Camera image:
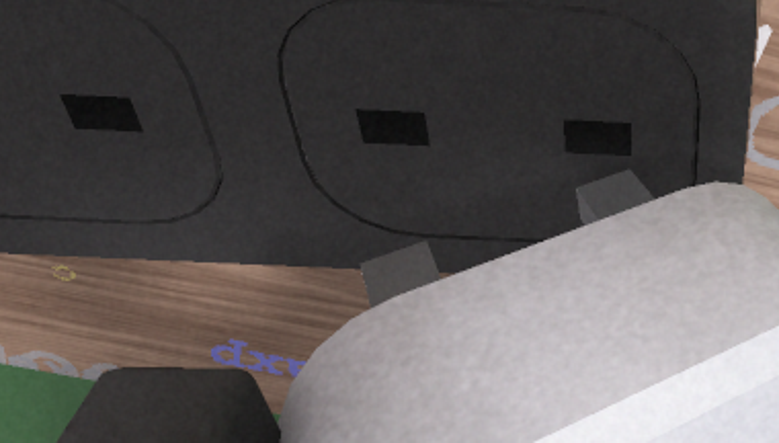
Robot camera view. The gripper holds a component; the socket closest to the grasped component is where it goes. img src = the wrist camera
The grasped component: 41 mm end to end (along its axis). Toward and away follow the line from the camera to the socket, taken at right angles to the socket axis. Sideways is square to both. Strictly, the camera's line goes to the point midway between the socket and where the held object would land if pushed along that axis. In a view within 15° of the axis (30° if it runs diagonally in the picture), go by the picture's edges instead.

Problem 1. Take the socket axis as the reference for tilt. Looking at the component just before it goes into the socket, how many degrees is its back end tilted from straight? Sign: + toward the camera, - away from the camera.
+25°
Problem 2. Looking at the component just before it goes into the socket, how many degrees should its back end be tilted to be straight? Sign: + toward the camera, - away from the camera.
-25°
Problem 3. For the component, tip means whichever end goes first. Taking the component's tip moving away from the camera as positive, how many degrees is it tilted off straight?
25°
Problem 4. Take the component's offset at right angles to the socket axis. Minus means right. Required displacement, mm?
3.9 mm
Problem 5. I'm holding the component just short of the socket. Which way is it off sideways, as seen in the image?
Right.
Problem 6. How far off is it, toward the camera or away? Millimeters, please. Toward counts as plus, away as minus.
-5.4 mm
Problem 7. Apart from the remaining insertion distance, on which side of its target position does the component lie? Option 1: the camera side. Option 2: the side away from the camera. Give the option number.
2
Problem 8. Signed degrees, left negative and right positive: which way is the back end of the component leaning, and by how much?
+23°
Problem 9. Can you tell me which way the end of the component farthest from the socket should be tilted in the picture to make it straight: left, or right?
Left
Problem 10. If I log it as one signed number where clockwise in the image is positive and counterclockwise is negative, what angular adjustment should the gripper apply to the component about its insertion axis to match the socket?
4°
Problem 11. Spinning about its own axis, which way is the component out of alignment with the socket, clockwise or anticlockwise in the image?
It's out anticlockwise.
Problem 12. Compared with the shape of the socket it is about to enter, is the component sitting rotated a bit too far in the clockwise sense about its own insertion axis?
No
